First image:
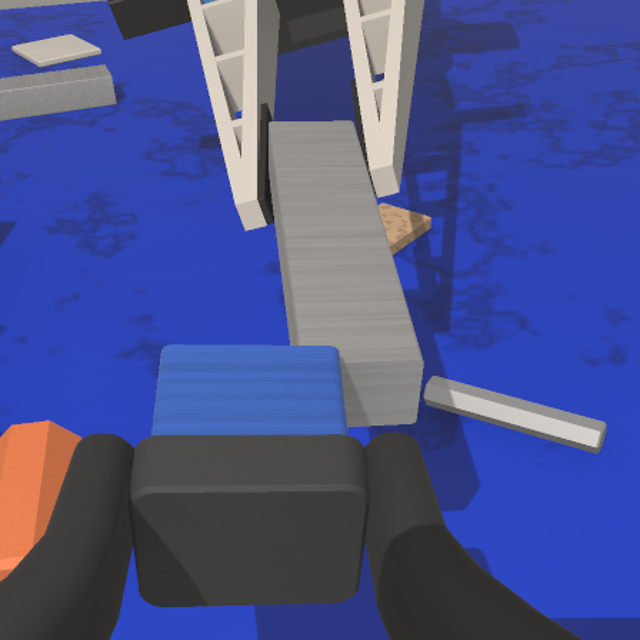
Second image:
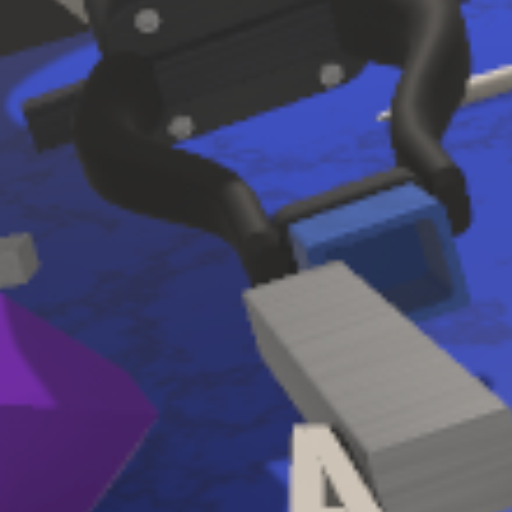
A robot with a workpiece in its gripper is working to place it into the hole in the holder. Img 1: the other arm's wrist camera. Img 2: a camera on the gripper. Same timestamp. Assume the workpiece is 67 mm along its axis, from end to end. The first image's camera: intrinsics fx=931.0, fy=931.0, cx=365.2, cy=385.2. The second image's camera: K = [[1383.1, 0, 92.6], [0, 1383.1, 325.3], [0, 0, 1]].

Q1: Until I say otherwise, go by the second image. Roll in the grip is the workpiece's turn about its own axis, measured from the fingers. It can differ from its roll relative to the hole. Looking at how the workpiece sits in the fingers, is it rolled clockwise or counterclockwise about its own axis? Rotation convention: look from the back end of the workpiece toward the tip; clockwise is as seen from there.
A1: Counterclockwise
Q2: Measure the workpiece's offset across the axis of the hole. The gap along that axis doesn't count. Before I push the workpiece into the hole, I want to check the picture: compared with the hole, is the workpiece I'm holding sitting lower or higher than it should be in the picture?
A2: lower
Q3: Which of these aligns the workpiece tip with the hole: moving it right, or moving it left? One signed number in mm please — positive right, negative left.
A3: 12.9
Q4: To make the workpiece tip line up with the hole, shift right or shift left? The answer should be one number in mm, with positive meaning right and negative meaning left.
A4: 12.9
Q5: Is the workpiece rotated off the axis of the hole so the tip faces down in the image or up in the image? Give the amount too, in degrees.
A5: 0 degrees
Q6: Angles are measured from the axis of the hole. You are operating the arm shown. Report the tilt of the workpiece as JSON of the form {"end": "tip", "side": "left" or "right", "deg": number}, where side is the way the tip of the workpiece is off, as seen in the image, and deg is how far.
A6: {"end": "tip", "side": "left", "deg": 3}
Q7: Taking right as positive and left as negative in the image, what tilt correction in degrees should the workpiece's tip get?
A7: 3°
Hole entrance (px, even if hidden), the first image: [251, 397]
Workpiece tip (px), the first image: [361, 395]
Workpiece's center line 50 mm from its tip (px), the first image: [320, 196]
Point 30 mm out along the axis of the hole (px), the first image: [251, 260]
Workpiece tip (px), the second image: [300, 309]
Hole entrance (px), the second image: [389, 276]
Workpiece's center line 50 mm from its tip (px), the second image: [401, 421]
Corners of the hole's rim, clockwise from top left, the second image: [320, 255], [433, 216], [457, 297], [345, 335]
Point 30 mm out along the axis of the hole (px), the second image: [445, 332]
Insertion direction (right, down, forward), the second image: [-0.03, -0.27, 0.96]
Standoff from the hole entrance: 0.6 mm
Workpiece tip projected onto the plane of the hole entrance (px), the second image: [300, 308]
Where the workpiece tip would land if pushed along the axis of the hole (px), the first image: [361, 398]
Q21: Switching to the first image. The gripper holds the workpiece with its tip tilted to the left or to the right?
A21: The tip is tilted to the right.
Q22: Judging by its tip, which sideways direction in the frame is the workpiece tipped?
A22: Right
